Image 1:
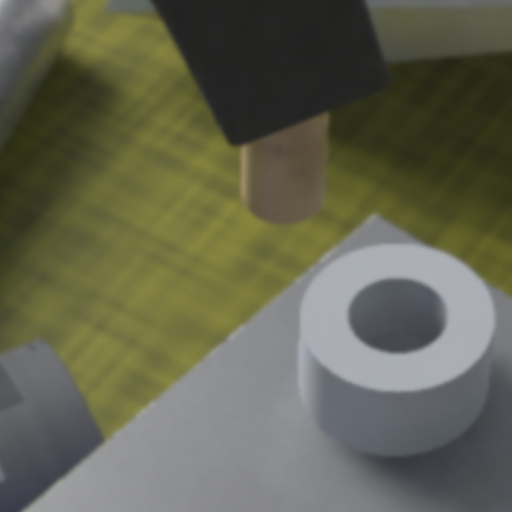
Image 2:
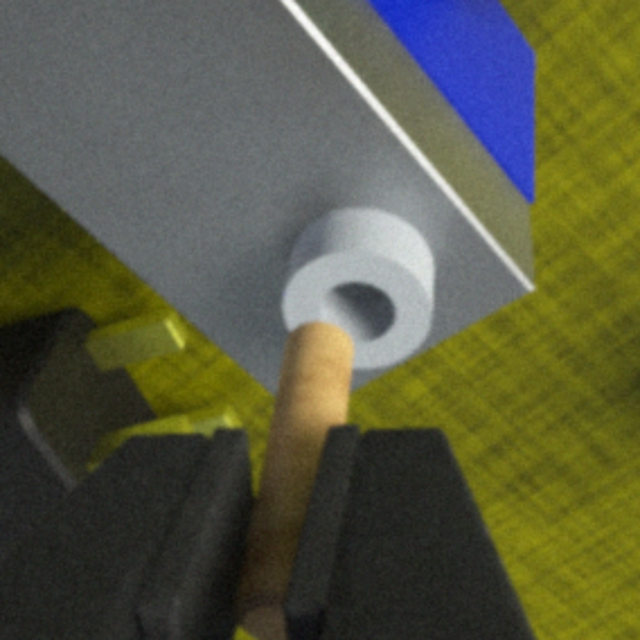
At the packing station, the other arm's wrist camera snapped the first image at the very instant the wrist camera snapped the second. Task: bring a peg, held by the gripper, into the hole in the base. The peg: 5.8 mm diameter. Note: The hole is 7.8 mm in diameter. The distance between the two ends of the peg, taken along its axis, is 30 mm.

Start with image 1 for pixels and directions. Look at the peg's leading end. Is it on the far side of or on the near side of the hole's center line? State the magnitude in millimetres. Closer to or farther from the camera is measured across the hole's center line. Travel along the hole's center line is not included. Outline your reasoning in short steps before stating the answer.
Image 1: tip at (283, 202), hole at (398, 315)
Image 2: tip at (320, 342), hole at (357, 312)
Let g be the gap along the axis, d the offset away from image 1's camera, and s the offset to the right in image 1
s ≈ -8.7 mm
In image 1 it looks 7.6 mm out along the axis: 0.66 g + 0.75 d + 0.03 s = 7.6
In image 2 it looks -2.8 mm across the axis (right is positive): 0.99 d - 0.1 s = -2.8
Solving: g = 16.1 mm, d = -3.7 mm
Answer: 3.7 mm to the near side
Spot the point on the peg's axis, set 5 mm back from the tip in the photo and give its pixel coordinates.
(284, 151)
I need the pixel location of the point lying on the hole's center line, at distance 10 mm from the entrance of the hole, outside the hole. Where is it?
(402, 225)
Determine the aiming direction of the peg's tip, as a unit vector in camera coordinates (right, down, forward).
[-0.11, 0.78, 0.62]
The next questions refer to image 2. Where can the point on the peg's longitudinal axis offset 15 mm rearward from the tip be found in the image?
(300, 468)
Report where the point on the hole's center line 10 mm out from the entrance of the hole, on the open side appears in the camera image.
(350, 377)
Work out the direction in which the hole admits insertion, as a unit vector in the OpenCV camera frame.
[-0.02, -0.67, 0.74]
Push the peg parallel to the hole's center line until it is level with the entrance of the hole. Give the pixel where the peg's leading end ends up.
(336, 236)
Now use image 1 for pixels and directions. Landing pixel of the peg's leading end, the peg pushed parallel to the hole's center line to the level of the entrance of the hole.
(283, 351)
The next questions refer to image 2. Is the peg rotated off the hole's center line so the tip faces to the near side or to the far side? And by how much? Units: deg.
0 degrees
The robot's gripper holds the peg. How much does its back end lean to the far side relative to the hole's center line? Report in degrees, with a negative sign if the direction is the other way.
0
